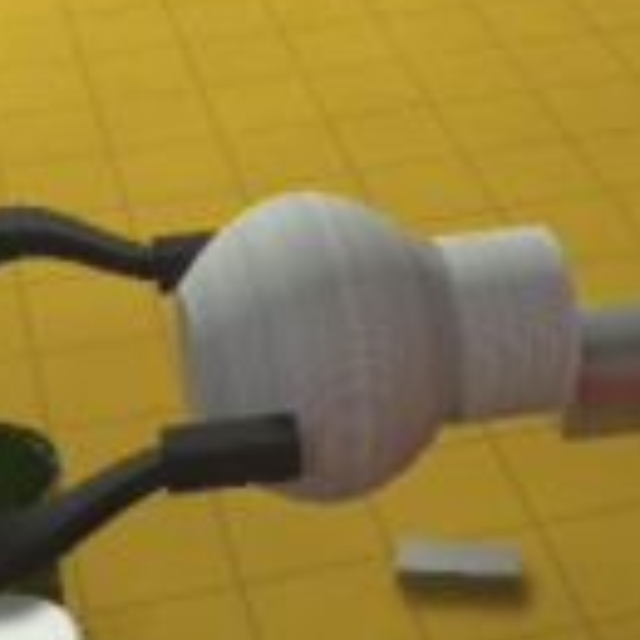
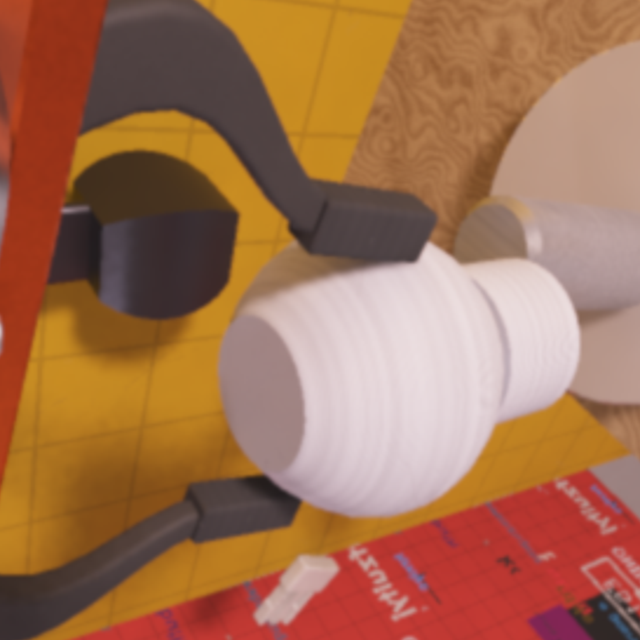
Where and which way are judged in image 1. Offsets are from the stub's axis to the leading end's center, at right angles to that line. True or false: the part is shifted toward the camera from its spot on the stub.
True
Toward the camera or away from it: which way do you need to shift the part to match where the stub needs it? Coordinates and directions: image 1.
Away
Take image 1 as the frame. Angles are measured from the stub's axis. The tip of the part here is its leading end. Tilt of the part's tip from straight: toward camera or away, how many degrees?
Away, 7°
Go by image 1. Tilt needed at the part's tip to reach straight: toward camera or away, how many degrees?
Toward, 7°
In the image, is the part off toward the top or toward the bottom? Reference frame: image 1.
Top
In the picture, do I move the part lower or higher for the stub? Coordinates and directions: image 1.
Move it lower in the picture.
